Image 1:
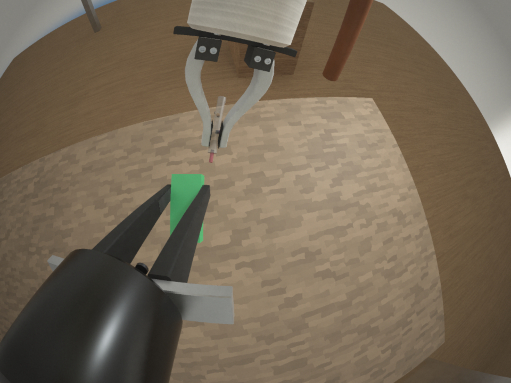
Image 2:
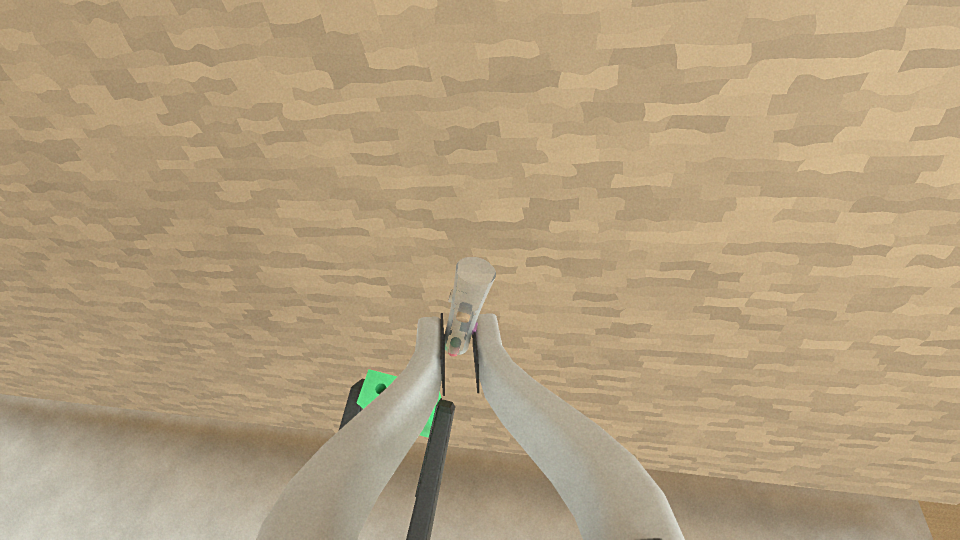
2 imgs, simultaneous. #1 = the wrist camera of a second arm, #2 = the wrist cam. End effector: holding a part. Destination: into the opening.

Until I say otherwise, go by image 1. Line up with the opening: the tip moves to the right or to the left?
Left
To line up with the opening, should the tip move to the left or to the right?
Left
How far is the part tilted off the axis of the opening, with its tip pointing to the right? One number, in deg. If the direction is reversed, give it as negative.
-5
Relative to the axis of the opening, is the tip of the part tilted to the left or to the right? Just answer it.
Left
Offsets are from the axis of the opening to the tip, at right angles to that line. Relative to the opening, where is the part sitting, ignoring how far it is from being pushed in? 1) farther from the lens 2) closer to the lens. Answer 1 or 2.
1
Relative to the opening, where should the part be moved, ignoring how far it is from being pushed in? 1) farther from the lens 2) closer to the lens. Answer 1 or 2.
2
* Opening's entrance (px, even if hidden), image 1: [181, 174]
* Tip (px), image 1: [210, 162]
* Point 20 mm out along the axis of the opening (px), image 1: [182, 153]
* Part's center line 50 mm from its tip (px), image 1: [218, 114]
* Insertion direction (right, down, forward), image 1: [-0.02, 1.00, -0.06]
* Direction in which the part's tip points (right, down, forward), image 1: [-0.12, 0.99, -0.07]
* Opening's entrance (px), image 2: [380, 388]
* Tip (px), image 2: [453, 351]
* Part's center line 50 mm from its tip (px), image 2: [467, 302]
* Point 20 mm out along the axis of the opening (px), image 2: [371, 376]
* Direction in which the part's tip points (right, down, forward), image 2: [-0.12, 0.40, 0.91]
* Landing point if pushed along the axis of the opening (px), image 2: [454, 362]
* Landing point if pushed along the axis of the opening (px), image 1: [209, 177]
